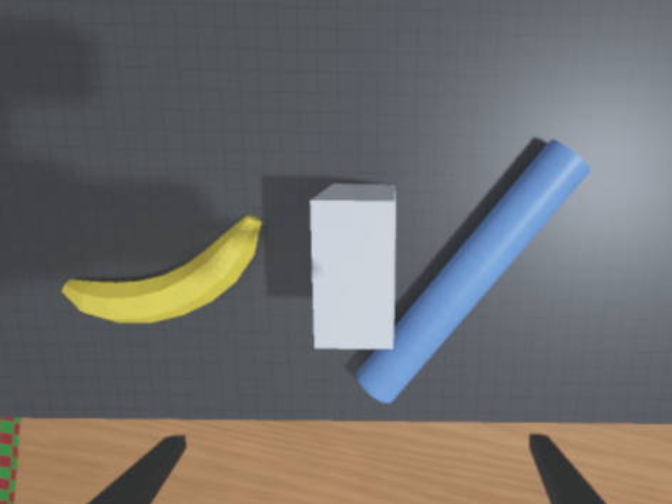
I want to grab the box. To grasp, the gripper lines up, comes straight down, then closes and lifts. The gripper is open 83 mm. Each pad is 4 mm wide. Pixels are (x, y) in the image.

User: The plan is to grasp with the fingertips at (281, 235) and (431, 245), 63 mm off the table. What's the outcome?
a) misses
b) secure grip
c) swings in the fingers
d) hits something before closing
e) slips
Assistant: b
